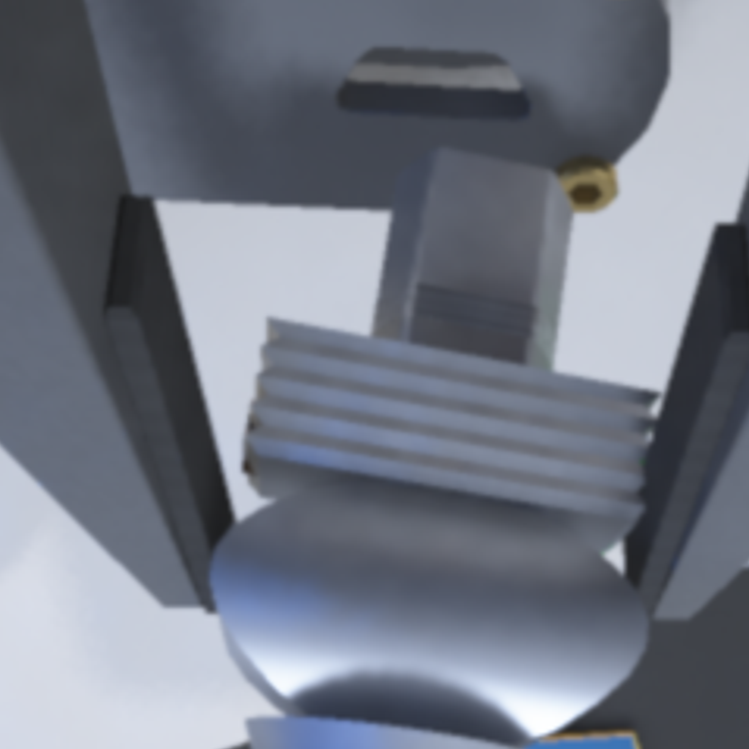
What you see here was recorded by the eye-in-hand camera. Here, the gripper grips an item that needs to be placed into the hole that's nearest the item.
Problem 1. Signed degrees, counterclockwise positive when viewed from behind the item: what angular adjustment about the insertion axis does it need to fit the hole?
+6.0
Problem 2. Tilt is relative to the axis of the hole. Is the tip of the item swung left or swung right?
It's swung right.
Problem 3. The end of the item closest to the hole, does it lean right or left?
It leans right.
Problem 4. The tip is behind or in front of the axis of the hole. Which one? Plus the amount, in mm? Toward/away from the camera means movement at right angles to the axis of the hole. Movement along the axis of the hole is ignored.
0.3 mm behind
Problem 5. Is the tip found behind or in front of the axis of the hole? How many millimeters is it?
0.3 mm behind
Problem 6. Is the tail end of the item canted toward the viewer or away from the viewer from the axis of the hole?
Away
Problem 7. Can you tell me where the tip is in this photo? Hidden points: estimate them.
(490, 174)
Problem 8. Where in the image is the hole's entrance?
(434, 84)
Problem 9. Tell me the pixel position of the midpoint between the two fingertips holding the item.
(431, 574)
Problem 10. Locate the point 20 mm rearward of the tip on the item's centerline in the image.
(455, 411)
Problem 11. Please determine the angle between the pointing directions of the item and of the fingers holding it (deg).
100.4
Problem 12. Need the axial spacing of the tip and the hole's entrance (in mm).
8.9
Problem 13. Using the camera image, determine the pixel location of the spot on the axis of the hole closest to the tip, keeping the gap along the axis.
(432, 170)
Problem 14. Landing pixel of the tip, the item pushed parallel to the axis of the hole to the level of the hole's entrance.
(491, 89)
